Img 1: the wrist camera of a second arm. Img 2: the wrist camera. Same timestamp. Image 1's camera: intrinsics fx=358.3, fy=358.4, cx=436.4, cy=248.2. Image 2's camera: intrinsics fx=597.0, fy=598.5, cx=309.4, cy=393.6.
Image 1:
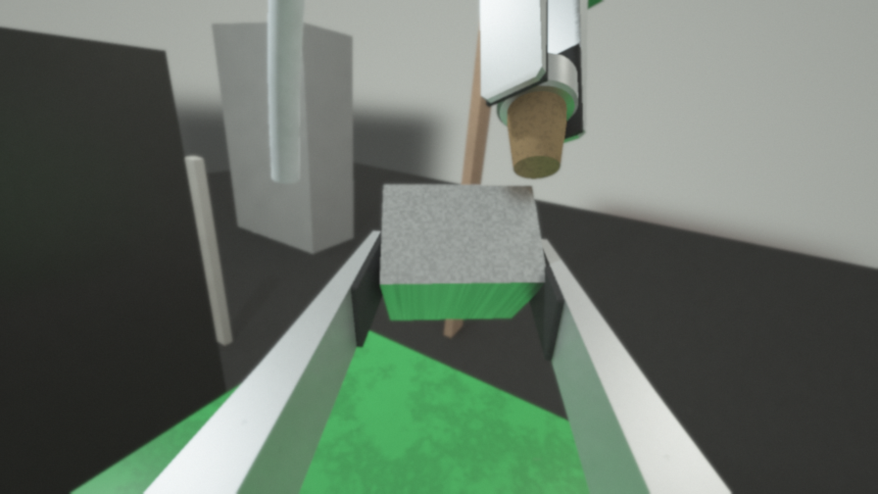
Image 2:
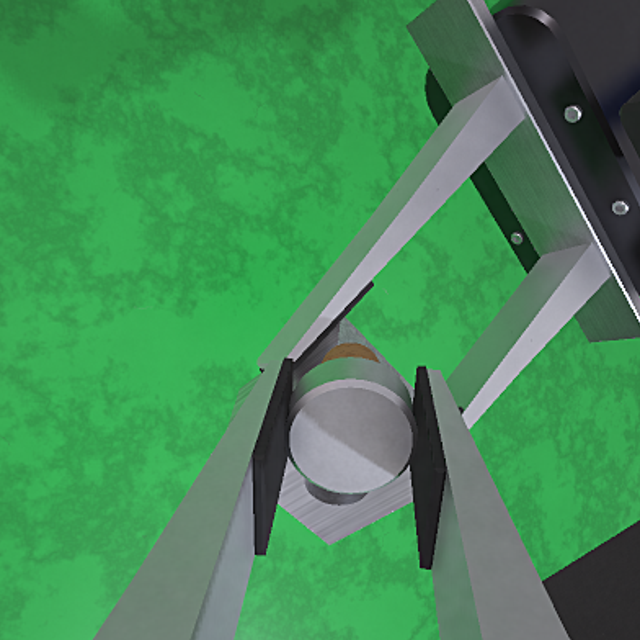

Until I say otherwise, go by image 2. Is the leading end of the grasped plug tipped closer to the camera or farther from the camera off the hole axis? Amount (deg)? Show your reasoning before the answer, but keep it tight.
If it were straight, the grasped plug would be seen about 34° from end-on
It's seen about 25° from end-on
Its back end leans 34 - 25 = 9° closer to the camera, so its leading end points farther from the camera
=> 9° farther

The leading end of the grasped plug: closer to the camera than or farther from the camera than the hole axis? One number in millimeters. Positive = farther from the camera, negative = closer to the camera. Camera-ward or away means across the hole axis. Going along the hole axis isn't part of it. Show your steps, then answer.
Image 2: leading end at (350, 370), hole at (337, 481)
Image 1: leading end at (536, 168), hole at (441, 219)
Let g be the gap along the axis, d the offset away from image 2's camera, and s the offset to the right in image 2
s ≈ 1.1 mm
In image 2 it looks -23.5 mm out along the axis: 0.7 g + 0.71 d = -23.5
In image 1 it looks 12.8 mm out along the axis: 0.88 g - 0.3 d + 0.37 s = 12.8
Solving: g = 2.1 mm, d = -35.2 mm
=> -35.2
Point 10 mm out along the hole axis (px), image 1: (440, 193)
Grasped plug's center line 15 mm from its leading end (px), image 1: (536, 121)
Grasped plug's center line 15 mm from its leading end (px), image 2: (350, 403)
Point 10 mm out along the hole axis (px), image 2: (335, 511)
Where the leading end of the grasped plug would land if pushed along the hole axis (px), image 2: (350, 364)
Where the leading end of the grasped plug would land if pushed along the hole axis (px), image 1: (537, 174)

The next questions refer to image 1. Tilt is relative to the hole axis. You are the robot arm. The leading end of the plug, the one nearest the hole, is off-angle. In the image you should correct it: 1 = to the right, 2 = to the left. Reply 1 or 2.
1

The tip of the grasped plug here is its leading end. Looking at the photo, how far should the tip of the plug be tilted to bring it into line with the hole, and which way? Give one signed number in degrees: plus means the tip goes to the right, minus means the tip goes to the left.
7°

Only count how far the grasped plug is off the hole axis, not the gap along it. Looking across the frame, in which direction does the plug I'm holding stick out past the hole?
To the right.

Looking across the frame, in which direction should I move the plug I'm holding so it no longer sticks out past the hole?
To the left.
